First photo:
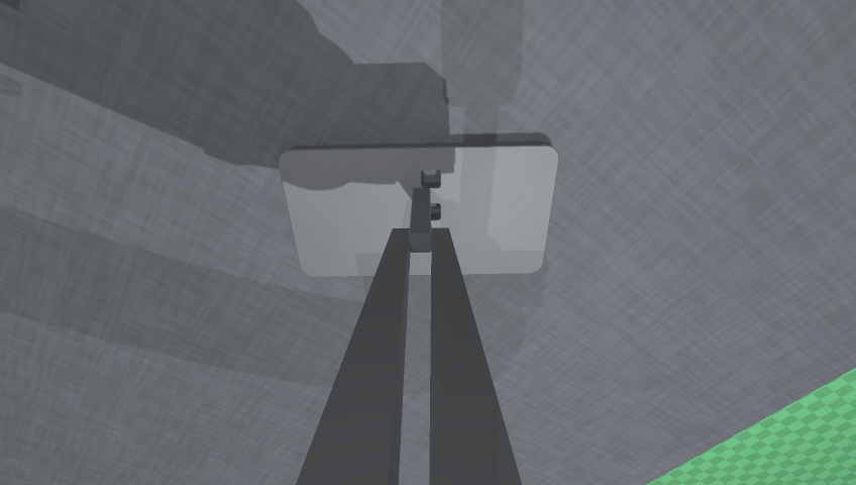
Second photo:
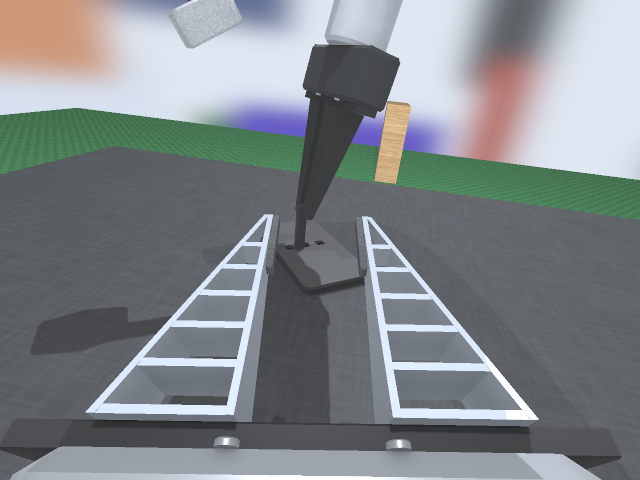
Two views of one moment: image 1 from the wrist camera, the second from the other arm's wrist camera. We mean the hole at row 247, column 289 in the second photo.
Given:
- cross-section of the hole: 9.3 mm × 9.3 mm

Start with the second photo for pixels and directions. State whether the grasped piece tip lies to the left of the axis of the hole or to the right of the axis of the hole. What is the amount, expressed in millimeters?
9.6 mm right
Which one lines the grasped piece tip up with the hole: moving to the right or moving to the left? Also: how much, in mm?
9.6 mm left
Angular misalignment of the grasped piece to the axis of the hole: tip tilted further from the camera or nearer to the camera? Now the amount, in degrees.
0 degrees
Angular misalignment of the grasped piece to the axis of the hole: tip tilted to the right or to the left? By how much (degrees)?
0 degrees
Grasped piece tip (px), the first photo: (421, 196)
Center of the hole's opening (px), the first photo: (431, 179)
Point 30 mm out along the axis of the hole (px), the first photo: (431, 204)
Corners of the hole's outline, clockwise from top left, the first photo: (421, 170), (440, 169), (440, 188), (421, 188)
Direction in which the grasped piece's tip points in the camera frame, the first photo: [0.00, -0.50, 0.87]
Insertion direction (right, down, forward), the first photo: [0.00, -0.50, 0.87]
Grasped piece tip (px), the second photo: (299, 246)
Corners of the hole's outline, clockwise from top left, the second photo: (283, 245), (292, 244), (295, 248), (287, 249)
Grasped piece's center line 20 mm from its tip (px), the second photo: (300, 229)
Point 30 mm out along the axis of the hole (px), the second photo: (291, 220)
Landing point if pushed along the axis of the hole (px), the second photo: (299, 247)
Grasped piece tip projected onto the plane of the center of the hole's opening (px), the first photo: (421, 195)
